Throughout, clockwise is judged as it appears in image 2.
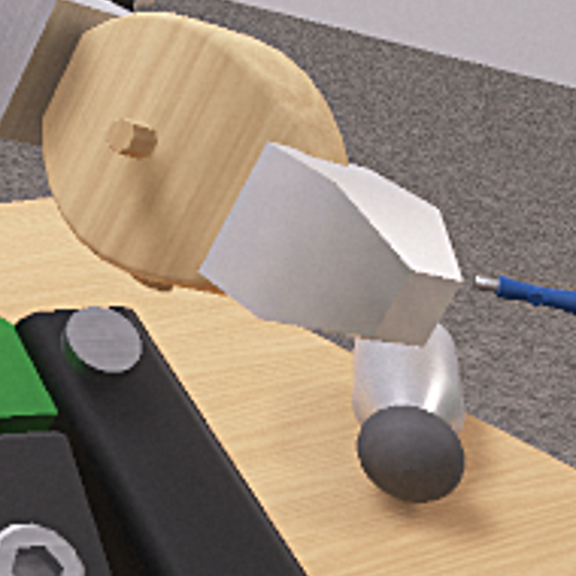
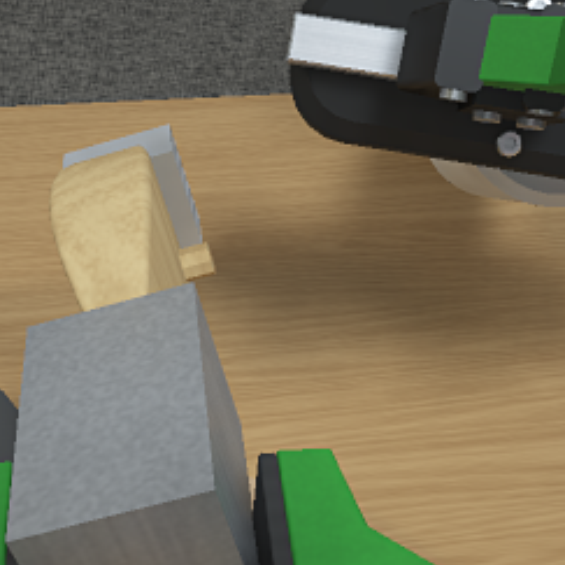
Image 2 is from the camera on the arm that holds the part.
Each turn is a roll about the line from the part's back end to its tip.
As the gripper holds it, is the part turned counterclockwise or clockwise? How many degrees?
Counterclockwise, 16 deg
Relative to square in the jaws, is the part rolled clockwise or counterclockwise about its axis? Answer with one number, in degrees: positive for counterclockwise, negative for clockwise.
16
